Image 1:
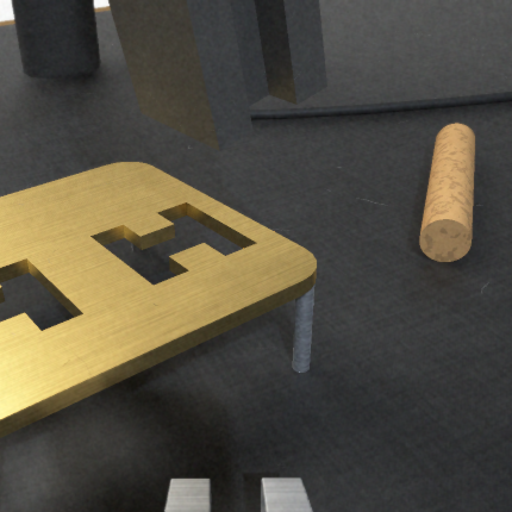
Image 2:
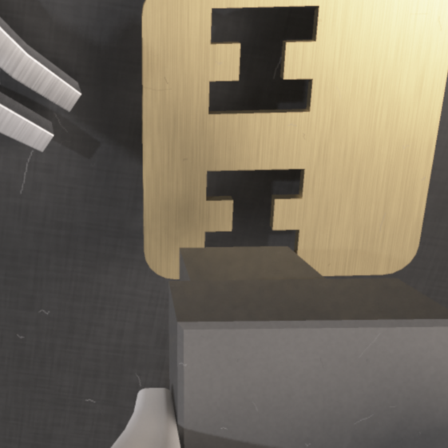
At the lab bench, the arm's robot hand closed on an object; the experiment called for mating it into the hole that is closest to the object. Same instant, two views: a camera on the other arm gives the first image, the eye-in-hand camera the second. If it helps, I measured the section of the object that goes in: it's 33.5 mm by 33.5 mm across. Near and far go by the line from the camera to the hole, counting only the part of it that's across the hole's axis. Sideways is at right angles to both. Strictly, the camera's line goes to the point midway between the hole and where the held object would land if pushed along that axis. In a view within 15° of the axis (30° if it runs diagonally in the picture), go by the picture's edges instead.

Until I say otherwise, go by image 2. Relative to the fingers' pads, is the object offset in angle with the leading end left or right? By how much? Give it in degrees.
right, 2°
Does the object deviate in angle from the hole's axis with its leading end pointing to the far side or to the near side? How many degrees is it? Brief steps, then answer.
If it were straight, the object would be seen about 31° from end-on
It's seen about 18° from end-on
Its rear end leans 31 - 18 = 13° to the near side, so its leading end points to the far side
Final answer: far side, 13°
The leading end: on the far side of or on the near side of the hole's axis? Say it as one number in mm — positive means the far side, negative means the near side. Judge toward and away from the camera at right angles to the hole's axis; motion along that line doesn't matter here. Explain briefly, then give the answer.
Image 2: leading end at (232, 299), hole at (253, 215)
Image 1: leading end at (230, 100), hole at (171, 239)
Let g be the gap along the axis, d the offset away from image 2's camera, and s the offset to the right in image 2
s ≈ -17.3 mm
In image 2 it looks 20.6 mm out along the axis: 0.42 g + 0.9 d + 0.08 s = 20.6
In image 1 it looks 33.7 mm out along the axis: 0.88 g + 0.39 d + 0.27 s = 33.7
Solving: g = 41.3 mm, d = 5.1 mm
Final answer: 5.1
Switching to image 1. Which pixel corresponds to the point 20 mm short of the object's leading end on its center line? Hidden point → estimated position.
(215, 22)
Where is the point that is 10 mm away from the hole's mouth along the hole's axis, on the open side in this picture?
(169, 208)
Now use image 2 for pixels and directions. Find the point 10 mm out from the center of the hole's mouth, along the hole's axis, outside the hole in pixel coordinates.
(258, 225)
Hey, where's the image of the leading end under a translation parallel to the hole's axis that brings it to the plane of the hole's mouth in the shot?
(214, 244)
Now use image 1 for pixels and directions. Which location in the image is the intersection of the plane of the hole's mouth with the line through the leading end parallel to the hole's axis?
(232, 244)
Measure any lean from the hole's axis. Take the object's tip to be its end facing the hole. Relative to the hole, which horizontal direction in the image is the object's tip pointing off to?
Right
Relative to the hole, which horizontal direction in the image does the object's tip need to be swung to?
Left
